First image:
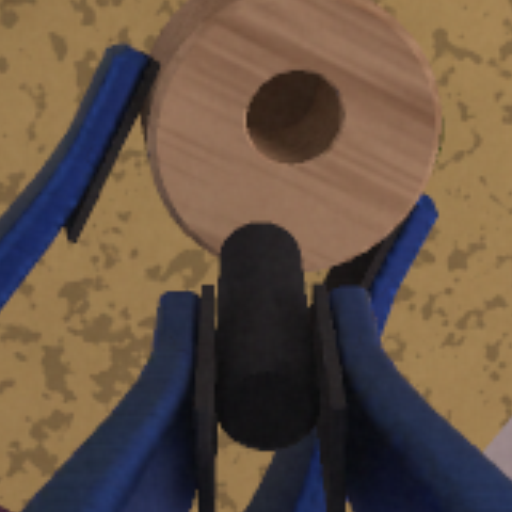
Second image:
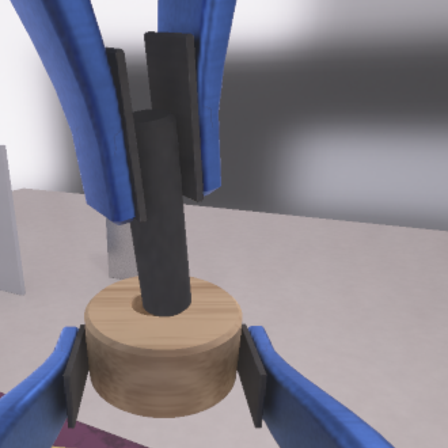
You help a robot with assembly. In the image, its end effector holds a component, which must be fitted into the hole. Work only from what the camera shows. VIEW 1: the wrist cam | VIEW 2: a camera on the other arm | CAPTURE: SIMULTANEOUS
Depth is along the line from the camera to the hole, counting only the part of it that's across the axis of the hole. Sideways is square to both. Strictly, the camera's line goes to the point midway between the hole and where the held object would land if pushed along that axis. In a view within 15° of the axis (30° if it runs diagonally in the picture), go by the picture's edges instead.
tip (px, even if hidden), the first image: [259, 257]
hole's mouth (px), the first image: [294, 118]
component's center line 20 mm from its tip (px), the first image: [262, 310]
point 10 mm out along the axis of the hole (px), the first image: [306, 136]
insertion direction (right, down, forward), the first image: [-0.09, -0.41, 0.91]
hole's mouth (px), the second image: [155, 302]
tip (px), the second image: [167, 305]
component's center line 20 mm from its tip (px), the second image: [159, 238]
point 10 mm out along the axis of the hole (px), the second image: [155, 274]
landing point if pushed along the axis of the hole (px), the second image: [167, 338]
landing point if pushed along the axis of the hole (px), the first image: [250, 233]

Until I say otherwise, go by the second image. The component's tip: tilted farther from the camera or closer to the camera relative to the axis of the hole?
farther

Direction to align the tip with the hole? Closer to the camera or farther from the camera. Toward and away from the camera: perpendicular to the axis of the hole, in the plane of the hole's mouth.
farther

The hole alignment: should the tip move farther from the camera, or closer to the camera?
farther

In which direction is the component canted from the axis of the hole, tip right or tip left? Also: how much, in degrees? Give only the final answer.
6° right

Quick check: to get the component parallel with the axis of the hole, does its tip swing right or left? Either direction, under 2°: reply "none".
left

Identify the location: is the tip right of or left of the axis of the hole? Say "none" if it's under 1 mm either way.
right

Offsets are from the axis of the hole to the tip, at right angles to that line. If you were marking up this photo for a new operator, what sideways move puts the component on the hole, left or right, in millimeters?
Left, 3.4 mm
